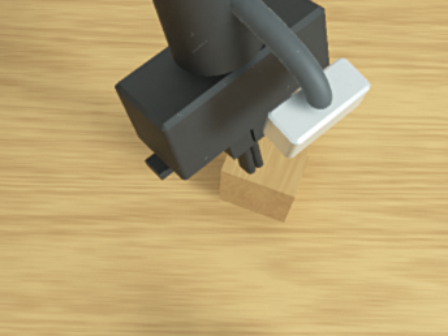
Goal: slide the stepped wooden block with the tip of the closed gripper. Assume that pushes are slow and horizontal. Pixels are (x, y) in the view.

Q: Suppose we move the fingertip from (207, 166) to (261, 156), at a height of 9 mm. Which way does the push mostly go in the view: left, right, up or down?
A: right

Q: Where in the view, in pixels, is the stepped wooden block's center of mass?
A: (264, 170)

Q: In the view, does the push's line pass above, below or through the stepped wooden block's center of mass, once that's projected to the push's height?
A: Above it

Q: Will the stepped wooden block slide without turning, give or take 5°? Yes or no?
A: No
